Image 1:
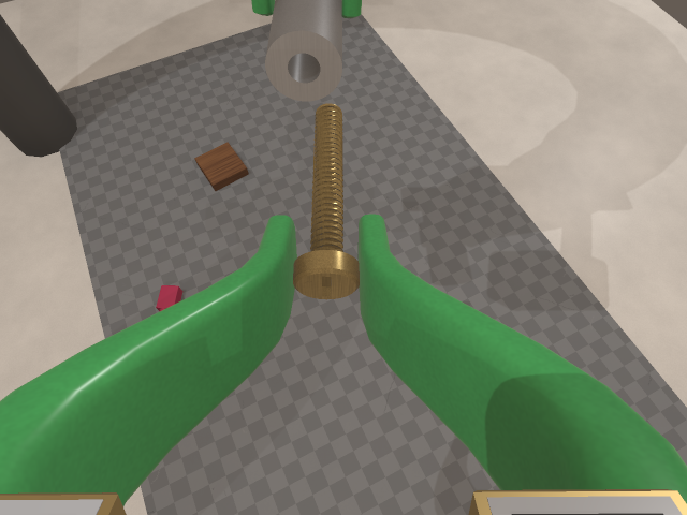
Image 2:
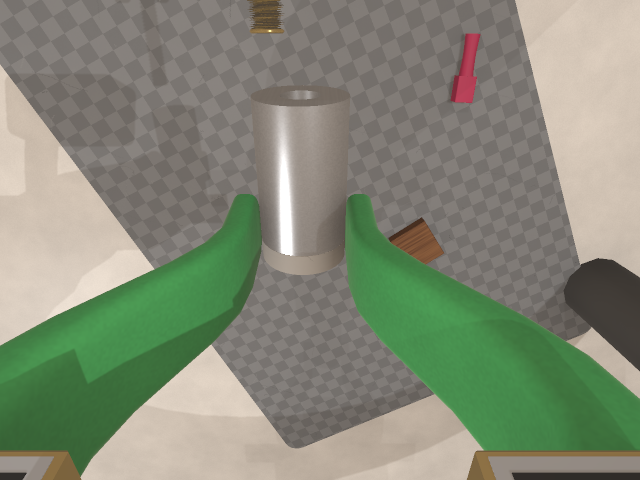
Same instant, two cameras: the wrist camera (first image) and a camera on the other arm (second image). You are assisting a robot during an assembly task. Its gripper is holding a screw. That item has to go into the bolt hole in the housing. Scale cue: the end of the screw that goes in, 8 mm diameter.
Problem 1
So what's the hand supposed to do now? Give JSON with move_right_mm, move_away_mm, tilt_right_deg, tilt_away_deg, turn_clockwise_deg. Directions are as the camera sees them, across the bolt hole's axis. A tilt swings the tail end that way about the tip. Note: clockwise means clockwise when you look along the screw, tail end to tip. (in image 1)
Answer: {"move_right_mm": -7.7, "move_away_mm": -5.8, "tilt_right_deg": 0, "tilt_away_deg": -5, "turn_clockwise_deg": 0}
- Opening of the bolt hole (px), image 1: (304, 68)
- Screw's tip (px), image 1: (329, 113)
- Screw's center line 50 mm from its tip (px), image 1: (326, 267)
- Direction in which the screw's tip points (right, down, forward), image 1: [-0.01, -0.87, 0.50]
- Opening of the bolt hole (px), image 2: (300, 94)
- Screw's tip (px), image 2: (267, 33)
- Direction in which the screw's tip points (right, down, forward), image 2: [0.00, 0.90, 0.43]
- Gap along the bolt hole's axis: 12 mm
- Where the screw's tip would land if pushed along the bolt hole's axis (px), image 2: (270, 89)
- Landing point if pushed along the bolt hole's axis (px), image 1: (329, 88)
